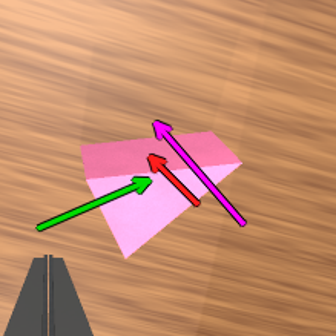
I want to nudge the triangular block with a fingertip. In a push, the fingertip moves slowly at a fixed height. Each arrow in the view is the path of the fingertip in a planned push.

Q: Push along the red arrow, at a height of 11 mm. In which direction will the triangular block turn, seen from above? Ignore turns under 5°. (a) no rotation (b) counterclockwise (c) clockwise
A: b
